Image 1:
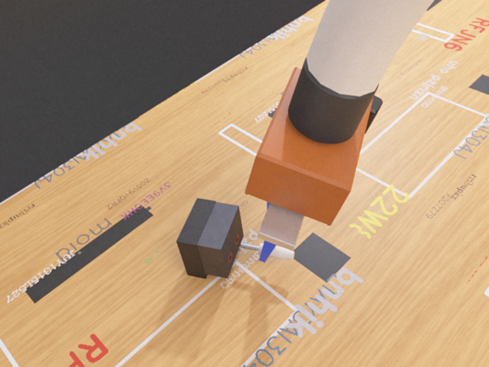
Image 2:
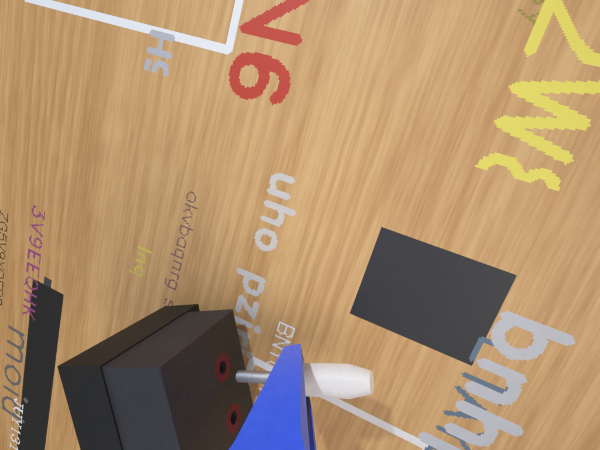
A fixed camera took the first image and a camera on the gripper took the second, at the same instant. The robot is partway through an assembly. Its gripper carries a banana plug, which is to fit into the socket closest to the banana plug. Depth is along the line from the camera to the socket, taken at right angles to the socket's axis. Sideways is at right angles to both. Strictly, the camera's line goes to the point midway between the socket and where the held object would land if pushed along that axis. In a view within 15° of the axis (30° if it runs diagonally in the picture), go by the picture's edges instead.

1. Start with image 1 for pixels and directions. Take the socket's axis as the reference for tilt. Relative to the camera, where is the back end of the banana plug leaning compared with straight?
Toward the camera
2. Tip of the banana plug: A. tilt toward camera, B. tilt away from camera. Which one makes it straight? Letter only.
A
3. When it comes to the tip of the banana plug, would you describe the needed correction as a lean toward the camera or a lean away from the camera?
Toward
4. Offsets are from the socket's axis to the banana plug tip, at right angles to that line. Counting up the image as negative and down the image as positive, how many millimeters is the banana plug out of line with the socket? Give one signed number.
+4 mm
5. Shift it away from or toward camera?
Away
